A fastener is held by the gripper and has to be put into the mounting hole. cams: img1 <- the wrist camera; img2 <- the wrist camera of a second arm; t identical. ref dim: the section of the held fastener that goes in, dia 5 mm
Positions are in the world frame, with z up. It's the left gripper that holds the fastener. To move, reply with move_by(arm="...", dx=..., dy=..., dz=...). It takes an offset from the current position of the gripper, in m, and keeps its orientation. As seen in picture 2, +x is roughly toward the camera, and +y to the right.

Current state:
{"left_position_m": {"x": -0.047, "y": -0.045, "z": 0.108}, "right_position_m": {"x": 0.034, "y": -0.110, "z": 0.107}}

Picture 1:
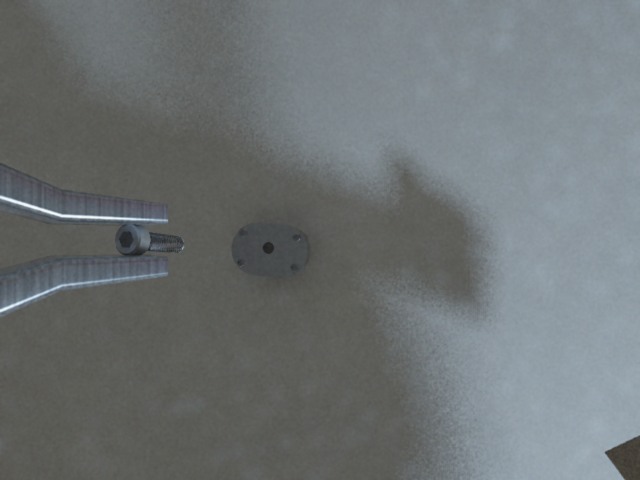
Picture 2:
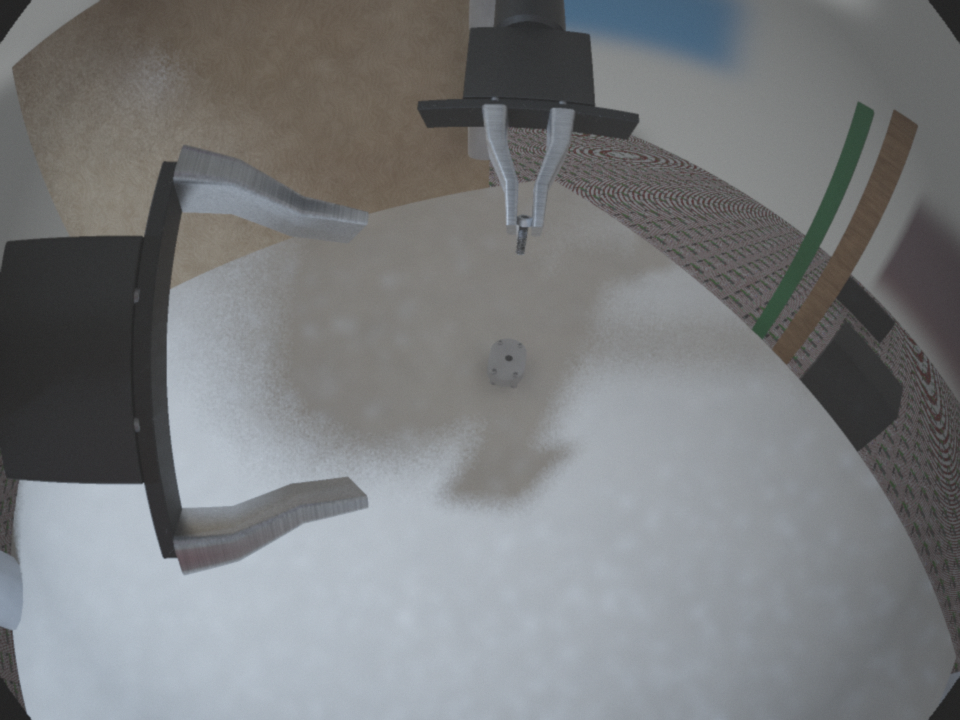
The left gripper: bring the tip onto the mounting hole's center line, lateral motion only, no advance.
move_by(arm="left", dx=0.000, dy=0.000, dz=0.000)

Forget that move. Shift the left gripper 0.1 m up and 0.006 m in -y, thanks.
move_by(arm="left", dx=0.000, dy=-0.006, dz=0.100)
